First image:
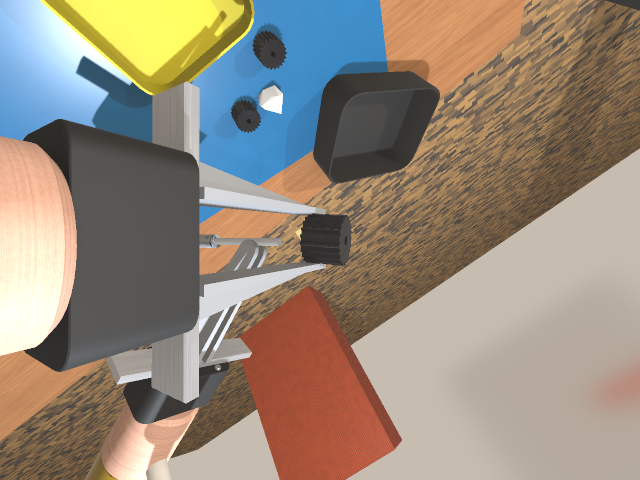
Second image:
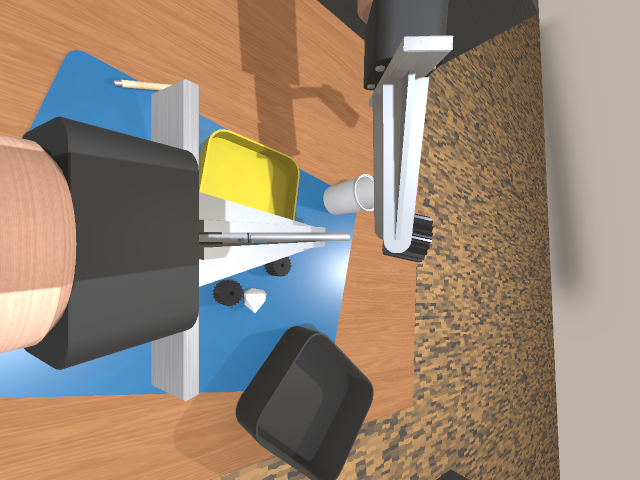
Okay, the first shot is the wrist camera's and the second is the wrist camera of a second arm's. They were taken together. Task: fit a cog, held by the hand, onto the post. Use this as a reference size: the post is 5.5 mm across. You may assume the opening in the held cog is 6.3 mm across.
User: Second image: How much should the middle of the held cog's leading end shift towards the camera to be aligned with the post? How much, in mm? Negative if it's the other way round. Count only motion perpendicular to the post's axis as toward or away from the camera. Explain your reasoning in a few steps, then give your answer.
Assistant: The second image: leading end at (388, 231), post at (349, 236)
The first image: leading end at (309, 237), post at (279, 242)
Let g be the gap along the axis, d the offset away from the second image's camera, and s the offset downward in the second image
s ≈ -3.2 mm
In the second image it looks 26.0 mm out along the axis: 1.0 g - 0.07 d = 26.0
In the first image it looks -3.0 mm across the axis (down is positive): -0.98 d + 0.18 s = -3.0
Solving: g = 26.2 mm, d = 2.5 mm
Answer: 2.5
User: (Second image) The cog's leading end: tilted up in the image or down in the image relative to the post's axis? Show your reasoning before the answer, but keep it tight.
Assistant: Leading end at (388, 231)
20 mm back along its center line: (418, 238)
If it were straight, that would be at (418, 231)
The difference has a component of 6.5 px down in the image
At about 1.51 px/mm, that's 6.5 / 1.51 = 4.3 mm
Its rear end leans asin(4.3 / 20) = 12° that way, so its leading end points up in the image
Answer: up
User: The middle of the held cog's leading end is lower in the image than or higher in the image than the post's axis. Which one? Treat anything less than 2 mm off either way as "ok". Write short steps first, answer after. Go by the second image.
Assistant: Leading end at (388, 231), post at (349, 236)
Gap along the axis ≈ 26.2 mm
Pushed straight on, it lands at (348, 231)
Its miss has a component of 4.8 px up in the image
Scale that way ≈ 1.51 px/mm
Offset = 4.8 / 1.51 = 3.2 mm
Answer: higher
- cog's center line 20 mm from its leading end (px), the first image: (339, 240)
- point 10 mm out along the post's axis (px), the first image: (291, 242)
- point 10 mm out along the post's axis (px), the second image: (364, 236)
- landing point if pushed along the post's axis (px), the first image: (277, 237)
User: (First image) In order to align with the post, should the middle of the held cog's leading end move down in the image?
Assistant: yes
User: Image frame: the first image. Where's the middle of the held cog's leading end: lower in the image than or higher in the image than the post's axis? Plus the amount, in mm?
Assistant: higher, 3.0 mm
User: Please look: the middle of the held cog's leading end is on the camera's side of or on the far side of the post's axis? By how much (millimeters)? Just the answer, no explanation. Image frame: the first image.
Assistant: camera's side, 2.7 mm
